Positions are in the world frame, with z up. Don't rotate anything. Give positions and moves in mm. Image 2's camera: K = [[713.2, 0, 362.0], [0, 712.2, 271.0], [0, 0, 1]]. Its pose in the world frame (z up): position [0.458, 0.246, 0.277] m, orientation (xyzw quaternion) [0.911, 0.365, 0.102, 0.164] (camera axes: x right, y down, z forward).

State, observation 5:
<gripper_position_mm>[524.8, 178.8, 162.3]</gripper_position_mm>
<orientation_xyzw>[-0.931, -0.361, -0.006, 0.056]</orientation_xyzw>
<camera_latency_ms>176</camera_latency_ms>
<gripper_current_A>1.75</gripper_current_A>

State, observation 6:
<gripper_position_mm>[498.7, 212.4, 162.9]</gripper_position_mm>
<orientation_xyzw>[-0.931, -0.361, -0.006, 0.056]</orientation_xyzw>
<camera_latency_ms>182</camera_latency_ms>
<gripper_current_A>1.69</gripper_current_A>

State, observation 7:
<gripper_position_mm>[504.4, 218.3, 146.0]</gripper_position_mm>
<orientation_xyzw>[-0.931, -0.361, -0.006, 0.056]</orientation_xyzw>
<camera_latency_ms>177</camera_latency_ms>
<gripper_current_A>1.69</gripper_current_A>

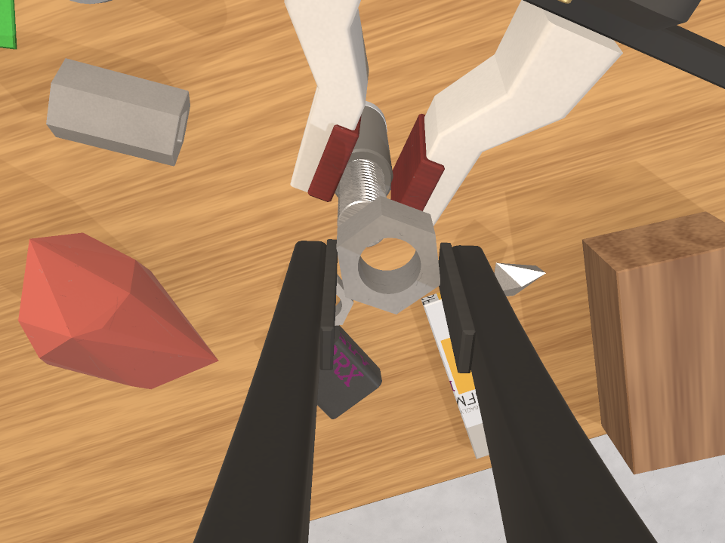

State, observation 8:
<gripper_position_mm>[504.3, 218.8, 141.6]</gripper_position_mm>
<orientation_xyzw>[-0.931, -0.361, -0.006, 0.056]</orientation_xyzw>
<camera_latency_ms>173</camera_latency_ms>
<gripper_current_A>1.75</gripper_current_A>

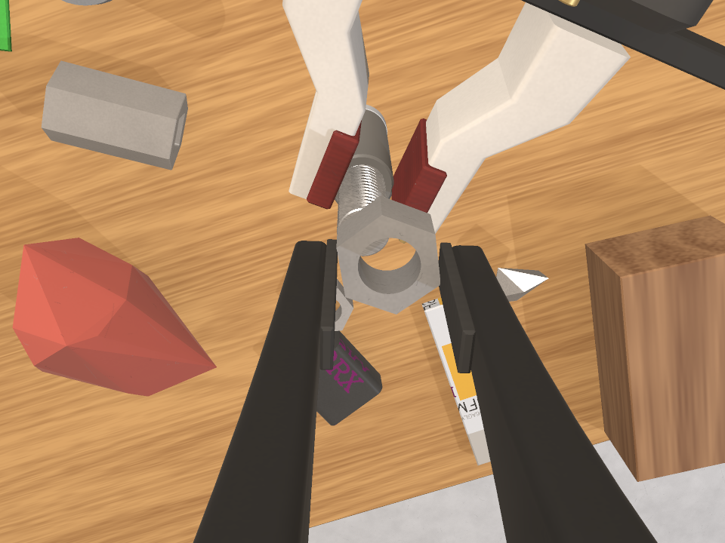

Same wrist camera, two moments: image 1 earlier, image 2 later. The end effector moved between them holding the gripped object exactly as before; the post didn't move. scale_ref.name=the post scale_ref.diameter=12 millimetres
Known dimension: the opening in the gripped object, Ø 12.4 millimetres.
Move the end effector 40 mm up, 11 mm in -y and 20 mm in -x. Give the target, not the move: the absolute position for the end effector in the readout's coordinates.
[484.3, 207.8, 181.6]

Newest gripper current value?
1.75 A

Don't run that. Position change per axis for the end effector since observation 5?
[-20.5, 40.0, -20.7]
